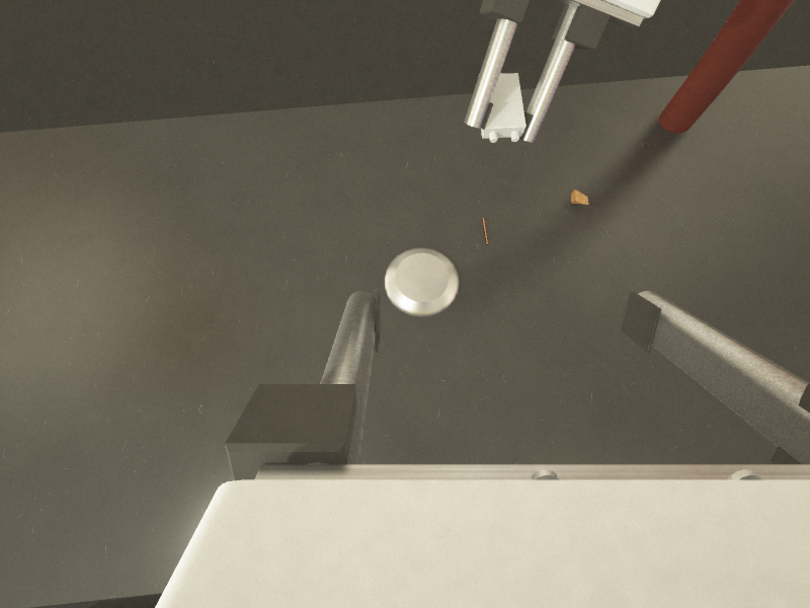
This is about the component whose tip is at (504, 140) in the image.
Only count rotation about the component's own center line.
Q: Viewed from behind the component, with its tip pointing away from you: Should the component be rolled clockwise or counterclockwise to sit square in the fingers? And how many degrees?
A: Counterclockwise, 18 degrees

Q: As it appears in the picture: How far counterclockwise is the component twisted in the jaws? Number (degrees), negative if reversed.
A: 18

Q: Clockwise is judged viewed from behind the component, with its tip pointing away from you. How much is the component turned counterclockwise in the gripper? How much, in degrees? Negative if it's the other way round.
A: -18

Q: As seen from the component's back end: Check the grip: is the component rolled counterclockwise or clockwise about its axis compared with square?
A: Clockwise
